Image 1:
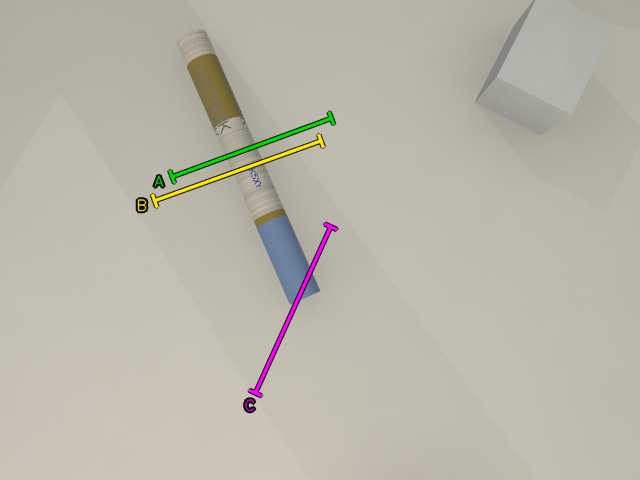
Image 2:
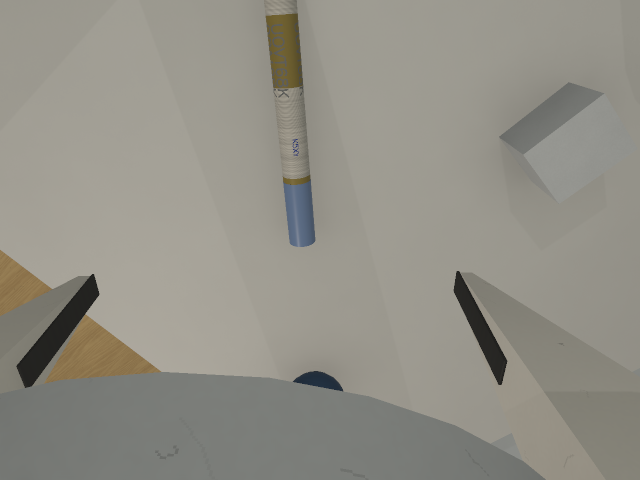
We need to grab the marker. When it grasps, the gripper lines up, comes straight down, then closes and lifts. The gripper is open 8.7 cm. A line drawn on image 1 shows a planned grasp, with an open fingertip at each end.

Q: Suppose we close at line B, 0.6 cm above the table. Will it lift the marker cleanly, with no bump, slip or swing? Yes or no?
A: Yes
